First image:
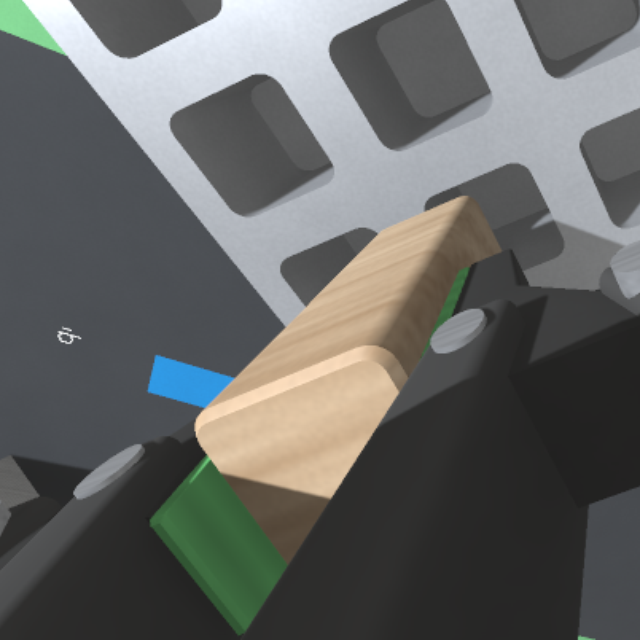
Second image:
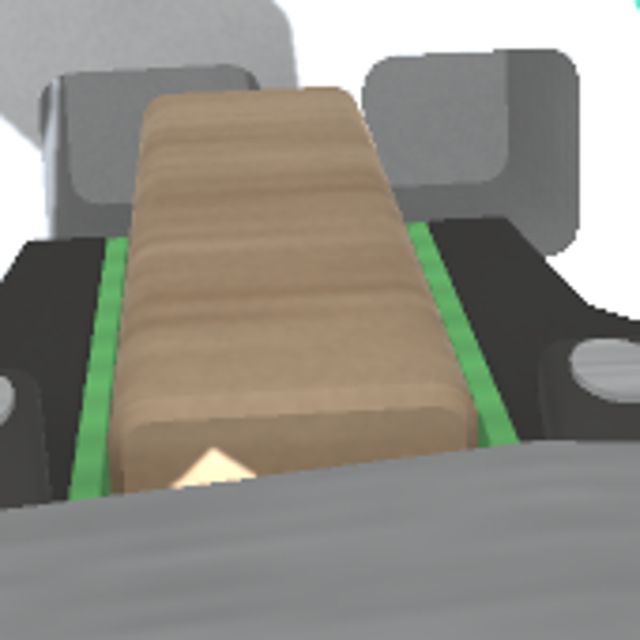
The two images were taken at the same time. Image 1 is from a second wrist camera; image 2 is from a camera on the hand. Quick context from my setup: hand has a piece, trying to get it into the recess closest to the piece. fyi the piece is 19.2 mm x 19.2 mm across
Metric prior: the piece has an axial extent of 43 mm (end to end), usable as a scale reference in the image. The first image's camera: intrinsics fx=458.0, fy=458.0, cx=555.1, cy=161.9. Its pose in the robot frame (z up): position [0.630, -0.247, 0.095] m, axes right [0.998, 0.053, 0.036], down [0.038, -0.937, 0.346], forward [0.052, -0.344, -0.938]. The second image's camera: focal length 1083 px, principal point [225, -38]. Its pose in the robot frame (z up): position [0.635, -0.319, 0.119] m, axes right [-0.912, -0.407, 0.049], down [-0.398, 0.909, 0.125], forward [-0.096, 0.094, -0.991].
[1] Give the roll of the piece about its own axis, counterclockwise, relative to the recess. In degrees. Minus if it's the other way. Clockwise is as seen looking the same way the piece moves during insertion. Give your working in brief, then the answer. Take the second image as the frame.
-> Across its tip, its midline runs from [156, 190] to [349, 180]
Matched to the recess, that would run from [156, 190] to [349, 180]
So it's rolled about 0°
So: 0
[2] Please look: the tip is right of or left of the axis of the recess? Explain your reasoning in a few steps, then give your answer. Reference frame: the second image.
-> Tip at [253, 185], recess at [155, 176]
Gap along the axis ≈ 4.3 mm
Pushed straight in, it lands at [249, 170]
Its miss has a component of 95.0 px right
Scale that way ≈ 10.54 px/mm
Offset = 95.0 / 10.54 = 9.0 mm
So: Right
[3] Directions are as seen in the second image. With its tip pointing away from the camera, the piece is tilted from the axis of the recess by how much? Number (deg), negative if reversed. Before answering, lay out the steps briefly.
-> If it were straight, the piece would be seen about 19° from end-on
It's seen about 27° from end-on
Its back end leans 27 - 19 = 8° farther from the camera, so its tip points closer to the camera
So: -8
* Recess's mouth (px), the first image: [495, 228]
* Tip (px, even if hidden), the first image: [447, 258]
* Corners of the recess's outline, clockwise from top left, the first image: [417, 202], [523, 157], [570, 252], [470, 291]
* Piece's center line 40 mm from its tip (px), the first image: [350, 443]
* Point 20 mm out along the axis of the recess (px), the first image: [483, 295]
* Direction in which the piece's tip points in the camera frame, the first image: [-0.01, -0.22, 0.98]
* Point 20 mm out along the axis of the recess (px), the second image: [150, 260]
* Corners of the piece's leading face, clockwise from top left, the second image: [151, 99], [348, 90], [350, 267], [161, 276]
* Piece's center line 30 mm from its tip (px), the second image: [278, 397]
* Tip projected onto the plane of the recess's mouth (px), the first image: [452, 246]
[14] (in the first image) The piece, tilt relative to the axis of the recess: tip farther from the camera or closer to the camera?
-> Farther
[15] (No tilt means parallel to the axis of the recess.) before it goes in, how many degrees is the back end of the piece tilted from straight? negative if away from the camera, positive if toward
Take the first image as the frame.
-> +7°
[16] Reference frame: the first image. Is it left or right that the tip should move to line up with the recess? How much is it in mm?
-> Right, 6.9 mm
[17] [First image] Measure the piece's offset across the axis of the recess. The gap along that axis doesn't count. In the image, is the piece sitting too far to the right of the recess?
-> No
